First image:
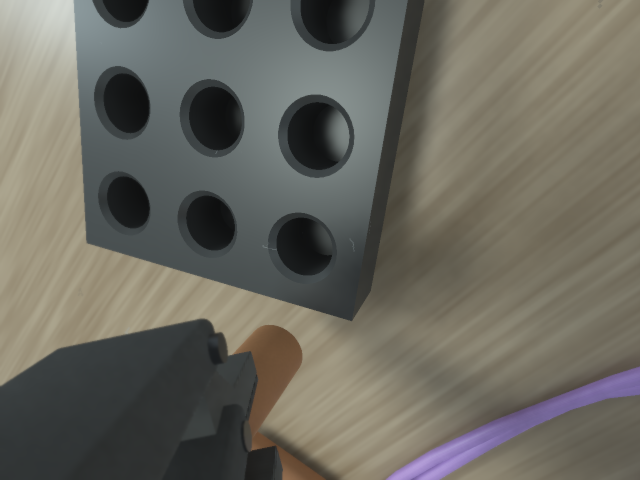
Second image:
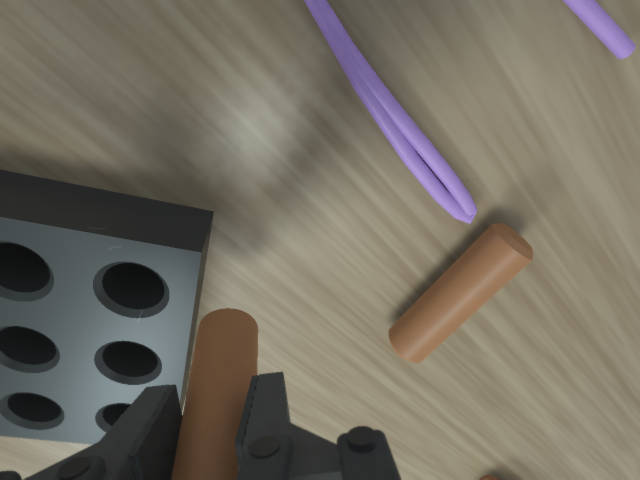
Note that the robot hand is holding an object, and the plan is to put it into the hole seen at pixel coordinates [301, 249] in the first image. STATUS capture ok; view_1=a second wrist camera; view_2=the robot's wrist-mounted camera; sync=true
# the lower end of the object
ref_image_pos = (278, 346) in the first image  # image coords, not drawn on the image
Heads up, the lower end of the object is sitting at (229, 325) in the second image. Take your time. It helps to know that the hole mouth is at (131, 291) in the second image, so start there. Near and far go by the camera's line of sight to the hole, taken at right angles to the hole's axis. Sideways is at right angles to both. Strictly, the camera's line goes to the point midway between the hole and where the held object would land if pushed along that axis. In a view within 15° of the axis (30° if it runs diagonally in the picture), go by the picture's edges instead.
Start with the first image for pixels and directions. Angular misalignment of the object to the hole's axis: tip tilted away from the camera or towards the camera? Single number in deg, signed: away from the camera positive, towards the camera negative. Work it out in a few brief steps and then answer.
If it were straight, the object would be seen about 39° from end-on
It's seen about 41° from end-on
Its back end leans 41 - 39 = 2° away from the camera, so its tip points towards the camera
So: -2
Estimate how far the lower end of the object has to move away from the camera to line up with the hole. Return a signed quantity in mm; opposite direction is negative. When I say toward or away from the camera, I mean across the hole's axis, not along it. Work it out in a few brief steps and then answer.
The first image: tip at (278, 346), hole at (301, 249)
The second image: tip at (229, 325), hole at (131, 291)
Let g be the gap along the axis, d the offset away from the first image's camera, and s the offset downward in the first image
s ≈ 15.4 mm
In the first image it looks 22.3 mm out along the axis: 0.48 g + 0.87 d - 0.12 s = 22.3
In the second image it looks -0.4 mm out along the axis: 0.69 g + 0.23 d - 0.69 s = -0.4
Solving: g = 6.8 mm, d = 24.0 mm
So: -24.0
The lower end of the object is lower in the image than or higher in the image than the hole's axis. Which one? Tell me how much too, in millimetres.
15.4 mm lower
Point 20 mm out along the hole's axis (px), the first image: (269, 273)
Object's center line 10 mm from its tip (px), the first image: (262, 366)
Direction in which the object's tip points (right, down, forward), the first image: [0.34, -0.32, 0.89]
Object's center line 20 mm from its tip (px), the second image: (223, 382)
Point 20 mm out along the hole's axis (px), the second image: (107, 343)
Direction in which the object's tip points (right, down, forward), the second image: [-0.10, -0.55, 0.83]
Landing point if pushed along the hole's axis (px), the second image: (231, 308)
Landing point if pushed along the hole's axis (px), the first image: (288, 335)
